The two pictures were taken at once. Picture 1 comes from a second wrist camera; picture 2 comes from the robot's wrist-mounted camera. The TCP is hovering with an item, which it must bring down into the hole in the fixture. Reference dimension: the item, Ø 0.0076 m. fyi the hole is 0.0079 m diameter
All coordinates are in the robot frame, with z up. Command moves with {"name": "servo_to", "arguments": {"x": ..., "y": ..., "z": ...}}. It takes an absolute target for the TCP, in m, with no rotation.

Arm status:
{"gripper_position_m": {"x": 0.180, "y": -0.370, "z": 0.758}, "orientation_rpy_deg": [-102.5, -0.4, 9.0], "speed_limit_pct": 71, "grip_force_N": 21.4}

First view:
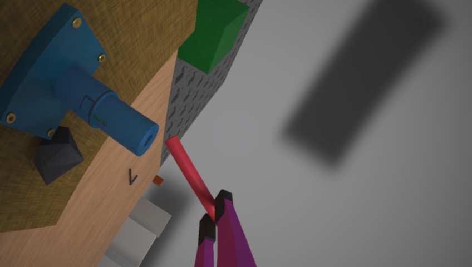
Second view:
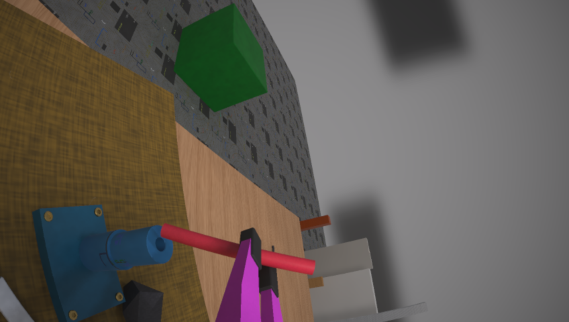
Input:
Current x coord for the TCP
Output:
0.180 m

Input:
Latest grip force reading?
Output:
21.4 N
